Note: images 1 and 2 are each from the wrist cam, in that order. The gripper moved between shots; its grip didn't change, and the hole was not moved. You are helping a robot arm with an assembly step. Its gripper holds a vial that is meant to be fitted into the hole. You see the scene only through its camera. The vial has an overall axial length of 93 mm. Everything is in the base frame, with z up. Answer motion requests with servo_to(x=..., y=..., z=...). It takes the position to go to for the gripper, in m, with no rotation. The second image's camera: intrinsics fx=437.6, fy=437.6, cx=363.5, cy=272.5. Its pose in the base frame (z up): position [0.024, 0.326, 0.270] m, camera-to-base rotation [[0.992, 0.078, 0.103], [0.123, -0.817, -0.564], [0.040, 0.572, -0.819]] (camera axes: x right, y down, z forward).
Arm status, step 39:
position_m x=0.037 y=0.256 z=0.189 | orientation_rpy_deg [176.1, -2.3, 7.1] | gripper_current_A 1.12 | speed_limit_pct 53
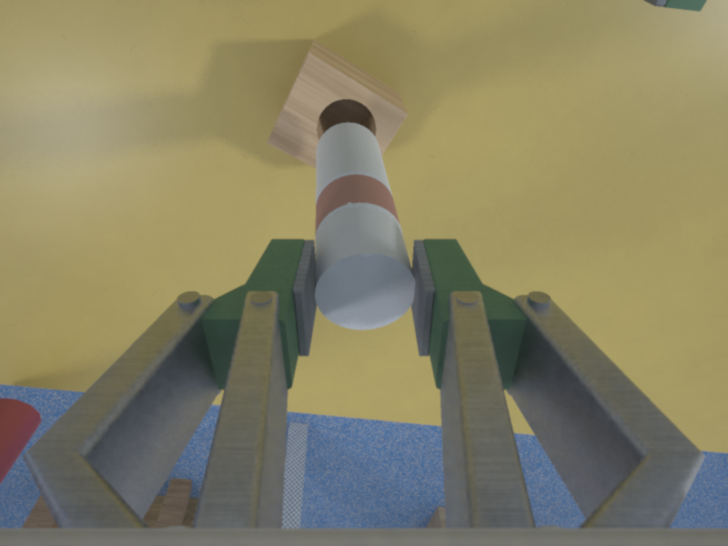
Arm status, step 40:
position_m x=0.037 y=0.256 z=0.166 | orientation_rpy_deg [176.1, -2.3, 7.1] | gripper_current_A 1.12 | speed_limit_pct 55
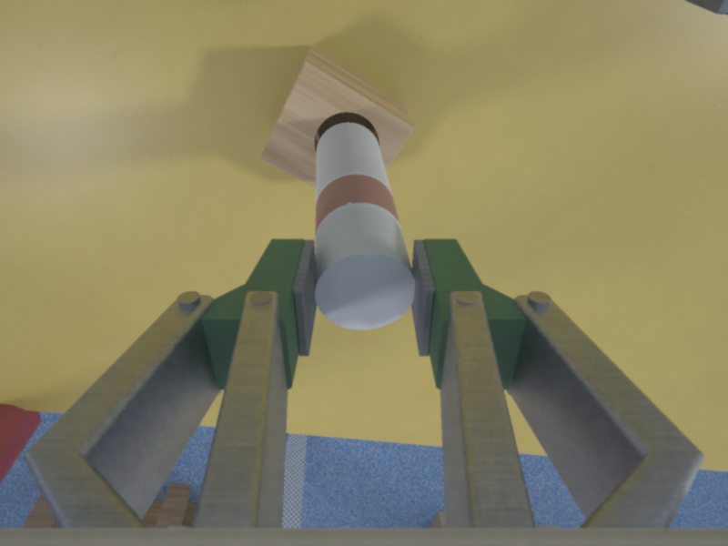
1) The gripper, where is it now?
x=0.037 y=0.256 z=0.166
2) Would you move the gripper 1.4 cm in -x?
servo_to(x=0.023, y=0.256, z=0.166)
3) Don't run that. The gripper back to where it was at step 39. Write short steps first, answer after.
Now at x=0.037 y=0.256 z=0.166
Move by x=0.000 y=0.000 z=0.023
x: 0.037 + 0.000 = 0.037
y: 0.256 + 0.000 = 0.256
z: 0.166 + 0.023 = 0.189
Final answer: servo_to(x=0.037, y=0.256, z=0.189)
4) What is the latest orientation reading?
[176.1, -2.3, 7.1]
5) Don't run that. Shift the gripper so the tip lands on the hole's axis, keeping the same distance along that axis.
servo_to(x=0.036, y=0.257, z=0.166)
